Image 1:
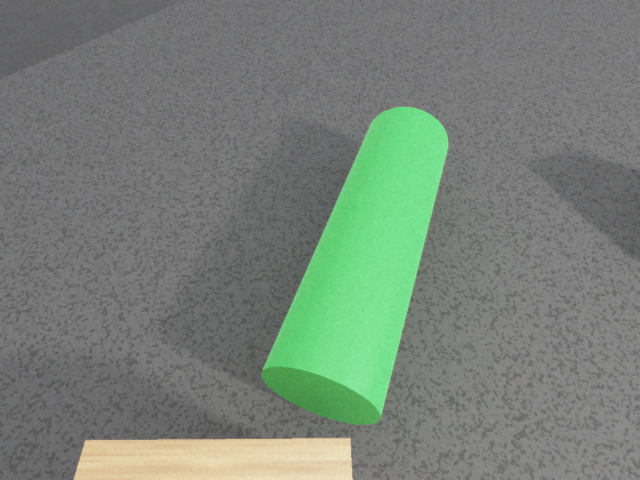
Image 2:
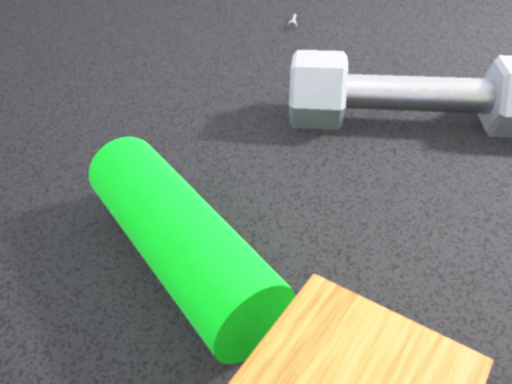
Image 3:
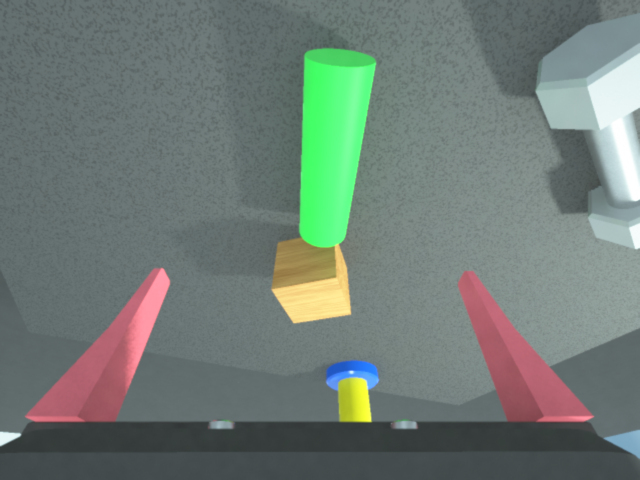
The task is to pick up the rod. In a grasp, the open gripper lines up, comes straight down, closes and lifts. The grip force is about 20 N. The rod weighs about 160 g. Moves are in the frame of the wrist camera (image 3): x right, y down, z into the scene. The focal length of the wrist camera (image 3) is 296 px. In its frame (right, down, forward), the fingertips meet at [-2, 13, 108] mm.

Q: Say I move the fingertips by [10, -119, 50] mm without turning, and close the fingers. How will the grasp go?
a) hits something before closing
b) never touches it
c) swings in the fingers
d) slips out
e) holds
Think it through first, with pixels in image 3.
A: Open fingertips: [234, 38] and [435, 42]
Their height above the table: 30 mm
Way in: clear.
Between the pads: nothing. They close 5 mm to the side of it.
Answer: b
